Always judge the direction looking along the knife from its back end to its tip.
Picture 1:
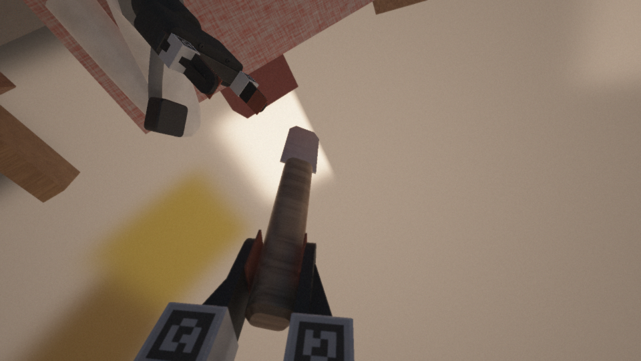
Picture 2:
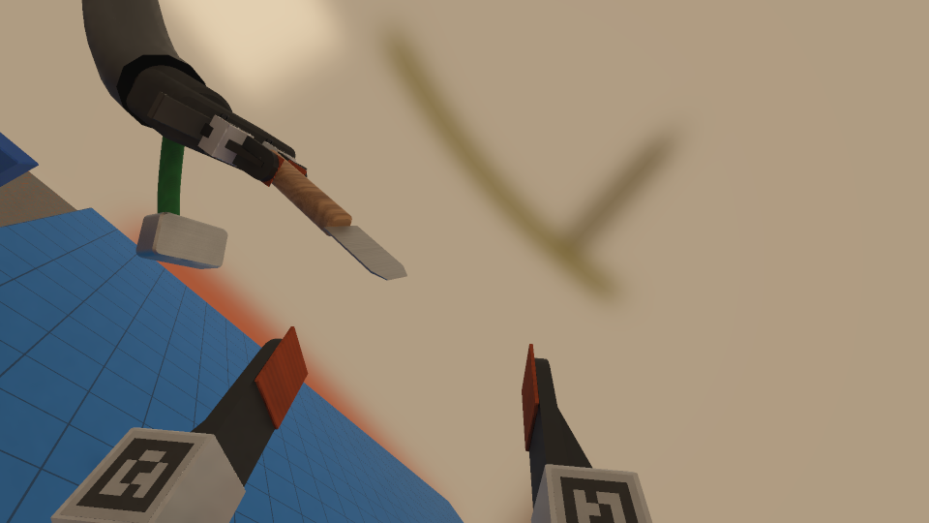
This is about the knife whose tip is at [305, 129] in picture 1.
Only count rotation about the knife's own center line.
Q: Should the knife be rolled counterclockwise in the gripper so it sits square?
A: yes
